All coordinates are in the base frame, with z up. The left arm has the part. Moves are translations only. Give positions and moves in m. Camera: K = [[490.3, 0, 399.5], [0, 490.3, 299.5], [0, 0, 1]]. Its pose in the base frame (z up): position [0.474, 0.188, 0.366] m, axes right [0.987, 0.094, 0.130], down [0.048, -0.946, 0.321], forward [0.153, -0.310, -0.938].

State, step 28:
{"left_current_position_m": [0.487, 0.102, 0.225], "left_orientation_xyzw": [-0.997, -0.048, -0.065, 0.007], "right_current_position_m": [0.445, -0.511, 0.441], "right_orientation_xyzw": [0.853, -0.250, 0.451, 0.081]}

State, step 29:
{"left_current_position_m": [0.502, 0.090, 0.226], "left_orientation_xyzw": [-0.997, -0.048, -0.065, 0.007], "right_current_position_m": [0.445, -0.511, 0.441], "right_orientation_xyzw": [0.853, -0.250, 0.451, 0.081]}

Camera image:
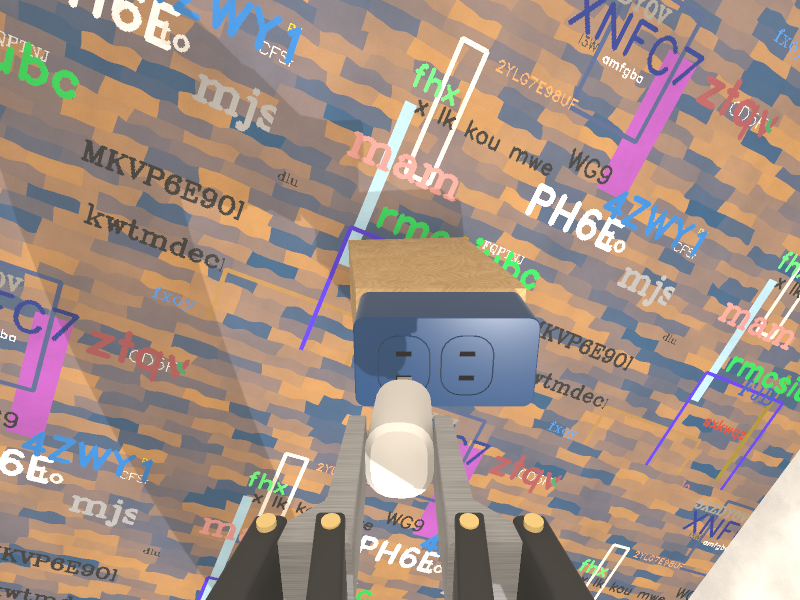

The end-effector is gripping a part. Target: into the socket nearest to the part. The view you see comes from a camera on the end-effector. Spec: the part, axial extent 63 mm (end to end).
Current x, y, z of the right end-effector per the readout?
[0.445, -0.511, 0.441]
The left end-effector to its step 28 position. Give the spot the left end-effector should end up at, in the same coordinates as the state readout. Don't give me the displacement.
[0.487, 0.102, 0.225]
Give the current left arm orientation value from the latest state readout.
[-0.997, -0.048, -0.065, 0.007]
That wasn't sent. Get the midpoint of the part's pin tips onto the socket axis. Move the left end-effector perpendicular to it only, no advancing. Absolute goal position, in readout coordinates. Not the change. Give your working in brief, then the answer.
Now at [0.502, 0.090, 0.226]
Move by [-0.001, 0.004, 0.000]
x: 0.502 - 0.001 = 0.501
y: 0.090 + 0.004 = 0.094
z: 0.226 + 0.000 = 0.226
Answer: [0.501, 0.094, 0.226]
